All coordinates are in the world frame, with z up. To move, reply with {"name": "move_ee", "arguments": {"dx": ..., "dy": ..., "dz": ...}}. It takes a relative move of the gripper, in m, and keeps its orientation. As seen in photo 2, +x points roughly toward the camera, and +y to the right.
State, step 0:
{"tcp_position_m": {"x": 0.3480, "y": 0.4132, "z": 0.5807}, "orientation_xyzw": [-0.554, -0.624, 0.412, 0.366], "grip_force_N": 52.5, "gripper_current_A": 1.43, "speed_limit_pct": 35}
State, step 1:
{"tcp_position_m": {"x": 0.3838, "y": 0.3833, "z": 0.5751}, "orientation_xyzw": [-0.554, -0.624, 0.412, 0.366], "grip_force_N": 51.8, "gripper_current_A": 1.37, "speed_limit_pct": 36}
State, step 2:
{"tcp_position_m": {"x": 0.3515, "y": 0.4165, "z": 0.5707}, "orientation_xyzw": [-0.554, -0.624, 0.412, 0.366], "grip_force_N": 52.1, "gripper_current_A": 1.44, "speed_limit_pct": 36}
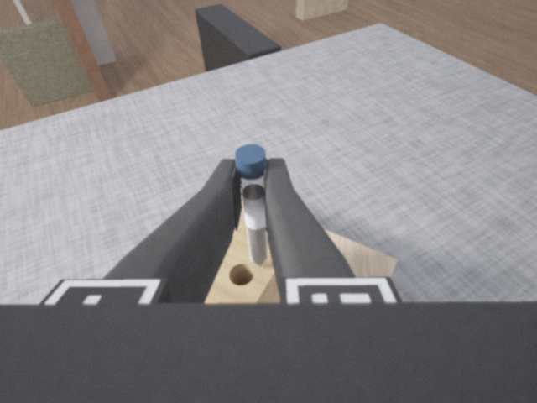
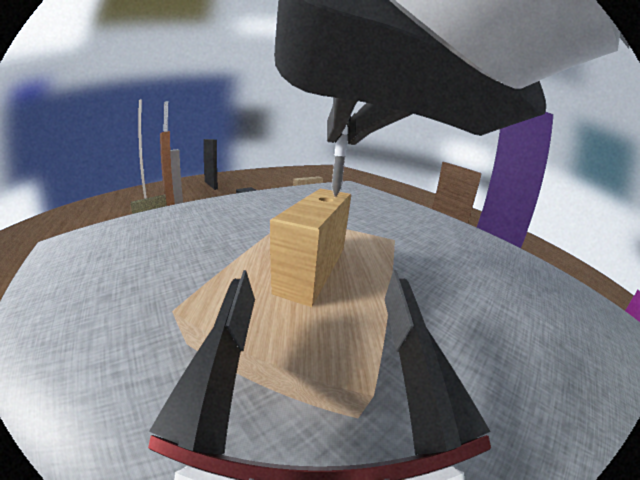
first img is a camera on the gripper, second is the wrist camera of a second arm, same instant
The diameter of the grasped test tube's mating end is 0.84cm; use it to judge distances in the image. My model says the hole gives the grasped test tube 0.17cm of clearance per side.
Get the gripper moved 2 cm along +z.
{"name": "move_ee", "arguments": {"dx": 0.0000, "dy": 0.0000, "dz": 0.0200}}
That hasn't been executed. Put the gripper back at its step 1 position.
{"name": "move_ee", "arguments": {"dx": 0.0323, "dy": -0.0332, "dz": 0.0044}}
